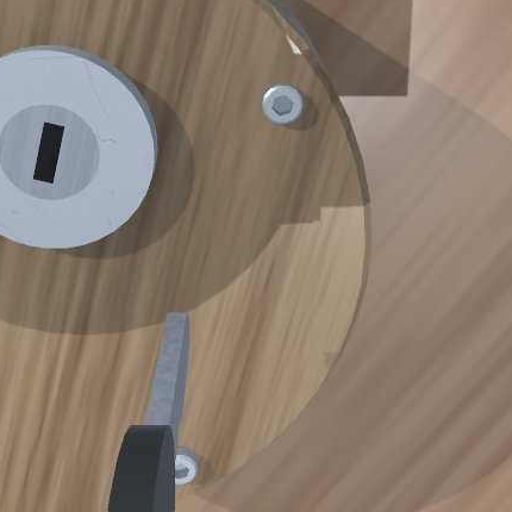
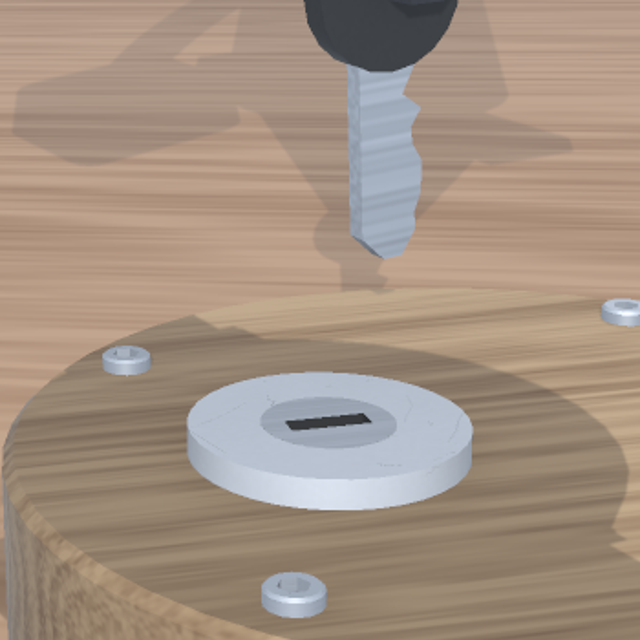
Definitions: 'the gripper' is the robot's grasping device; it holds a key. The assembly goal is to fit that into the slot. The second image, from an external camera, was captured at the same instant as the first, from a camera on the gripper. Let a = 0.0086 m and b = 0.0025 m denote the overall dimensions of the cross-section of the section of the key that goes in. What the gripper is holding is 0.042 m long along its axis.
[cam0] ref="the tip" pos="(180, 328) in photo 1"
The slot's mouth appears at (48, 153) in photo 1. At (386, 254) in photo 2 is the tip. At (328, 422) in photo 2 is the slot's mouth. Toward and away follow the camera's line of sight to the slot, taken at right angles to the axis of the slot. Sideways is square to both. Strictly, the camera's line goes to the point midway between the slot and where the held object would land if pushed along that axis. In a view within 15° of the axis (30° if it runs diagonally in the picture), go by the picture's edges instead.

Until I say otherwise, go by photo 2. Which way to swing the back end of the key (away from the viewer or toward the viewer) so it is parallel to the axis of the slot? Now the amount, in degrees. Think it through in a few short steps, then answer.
Tip at (386, 254)
20 mm back along its center line: (384, 92)
If it were straight, that would be at (390, 91)
The difference has a component of 0.9 px toward the viewer
At about 1.85 px/mm, that's 0.9 / 1.85 = 0.5 mm
Its back end leans asin(0.5 / 20) = 1° that way, so its tip points away from the viewer
=> away, 1°
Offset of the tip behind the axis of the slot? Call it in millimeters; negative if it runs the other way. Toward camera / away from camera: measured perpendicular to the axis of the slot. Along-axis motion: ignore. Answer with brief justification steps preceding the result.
Photo 2: tip at (386, 254), slot at (328, 422)
Photo 1: tip at (180, 328), slot at (48, 153)
Let g be the gap along the axis, d the offset away from photo 2's camera, and s the offset to the right in photo 2
s ≈ 6.2 mm
In photo 2 it looks 20.3 mm out along the axis: 0.93 g + 0.38 d - 0.01 s = 20.3
In photo 1 it looks 28.6 mm across the axis (right is positive): 1.0 d + 0.07 s = 28.6
Solving: g = 10.4 mm, d = 28.2 mm
=> 28.2
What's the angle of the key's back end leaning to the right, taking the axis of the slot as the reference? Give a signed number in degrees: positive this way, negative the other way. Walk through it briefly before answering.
Tip at (386, 254)
20 mm back along its center line: (384, 92)
If it were straight, that would be at (390, 91)
The difference has a component of 5.8 px to the left
At about 8.69 px/mm, that's 5.8 / 8.69 = 0.7 mm
Its back end leans asin(0.7 / 20) = 2° that way, so its tip points to the right
=> -2
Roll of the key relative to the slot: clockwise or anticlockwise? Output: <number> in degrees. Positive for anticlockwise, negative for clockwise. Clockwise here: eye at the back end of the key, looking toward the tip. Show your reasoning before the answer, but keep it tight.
Across its tip, its midline runs from (377, 256) to (395, 252)
Matched to the slot, that would run from (376, 255) to (397, 253)
So it's rolled about 15° anticlockwise
=> 15
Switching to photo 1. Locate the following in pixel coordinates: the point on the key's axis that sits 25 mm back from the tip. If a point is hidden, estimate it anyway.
(154, 481)
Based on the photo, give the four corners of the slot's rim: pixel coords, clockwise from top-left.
(44, 121), (64, 126), (53, 183), (32, 179)
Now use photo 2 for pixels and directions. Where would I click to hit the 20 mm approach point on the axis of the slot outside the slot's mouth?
(330, 245)
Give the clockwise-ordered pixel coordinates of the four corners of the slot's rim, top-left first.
(283, 421), (363, 413), (373, 423), (292, 431)
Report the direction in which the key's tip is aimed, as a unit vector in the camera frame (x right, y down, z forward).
[0.07, 0.96, 0.29]
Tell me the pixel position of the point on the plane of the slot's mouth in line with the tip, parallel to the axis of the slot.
(385, 336)
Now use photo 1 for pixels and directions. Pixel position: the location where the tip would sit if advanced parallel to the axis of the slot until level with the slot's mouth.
(187, 284)
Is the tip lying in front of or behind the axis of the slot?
behind
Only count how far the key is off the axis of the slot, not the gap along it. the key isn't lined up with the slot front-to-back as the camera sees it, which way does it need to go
forward, toward the camera
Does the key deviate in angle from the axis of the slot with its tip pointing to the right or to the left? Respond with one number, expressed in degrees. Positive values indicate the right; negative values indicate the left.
1
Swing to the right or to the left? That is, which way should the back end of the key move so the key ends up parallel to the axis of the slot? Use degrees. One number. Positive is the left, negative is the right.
-1
